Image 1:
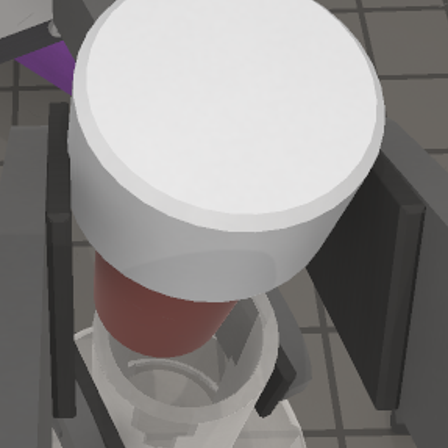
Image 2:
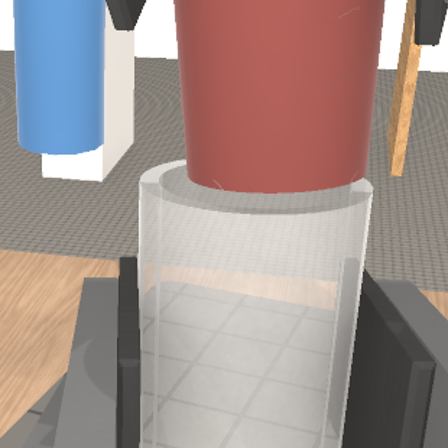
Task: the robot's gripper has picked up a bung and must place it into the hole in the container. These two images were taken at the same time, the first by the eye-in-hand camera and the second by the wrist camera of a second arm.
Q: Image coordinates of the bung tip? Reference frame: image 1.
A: (159, 293)
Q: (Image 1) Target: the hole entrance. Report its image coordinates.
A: (185, 331)
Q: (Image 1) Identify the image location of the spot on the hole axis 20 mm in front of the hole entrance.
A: (203, 261)
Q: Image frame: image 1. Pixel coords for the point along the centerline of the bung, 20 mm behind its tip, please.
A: (186, 217)
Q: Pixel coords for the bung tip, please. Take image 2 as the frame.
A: (275, 171)
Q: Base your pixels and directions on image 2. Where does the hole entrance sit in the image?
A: (254, 181)
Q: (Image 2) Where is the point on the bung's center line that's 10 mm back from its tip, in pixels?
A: (277, 56)
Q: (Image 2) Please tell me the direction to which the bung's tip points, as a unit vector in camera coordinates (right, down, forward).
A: [0.05, 0.92, 0.40]
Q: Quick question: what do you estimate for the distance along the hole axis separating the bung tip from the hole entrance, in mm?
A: 2
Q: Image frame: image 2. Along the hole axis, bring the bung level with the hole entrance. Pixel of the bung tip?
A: (273, 195)
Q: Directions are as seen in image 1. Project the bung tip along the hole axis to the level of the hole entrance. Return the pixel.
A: (158, 300)
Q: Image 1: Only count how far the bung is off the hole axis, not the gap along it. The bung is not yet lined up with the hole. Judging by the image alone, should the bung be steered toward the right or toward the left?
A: Toward the right
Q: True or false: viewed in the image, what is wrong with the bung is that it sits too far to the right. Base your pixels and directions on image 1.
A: False
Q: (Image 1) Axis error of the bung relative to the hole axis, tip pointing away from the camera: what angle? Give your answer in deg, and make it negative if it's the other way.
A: -1
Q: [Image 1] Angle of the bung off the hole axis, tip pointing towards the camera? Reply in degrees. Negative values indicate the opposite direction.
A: 1
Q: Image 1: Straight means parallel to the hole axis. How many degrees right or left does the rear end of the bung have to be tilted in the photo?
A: 4° left.
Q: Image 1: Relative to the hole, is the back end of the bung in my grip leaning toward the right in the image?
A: Yes
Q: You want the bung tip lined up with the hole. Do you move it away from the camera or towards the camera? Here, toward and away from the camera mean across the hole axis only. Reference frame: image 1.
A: Towards
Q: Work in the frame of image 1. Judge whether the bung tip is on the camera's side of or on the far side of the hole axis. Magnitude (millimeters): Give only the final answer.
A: 3 mm to the far side
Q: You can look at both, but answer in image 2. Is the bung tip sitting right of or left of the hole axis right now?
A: Right
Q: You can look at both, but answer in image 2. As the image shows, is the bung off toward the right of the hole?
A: Yes
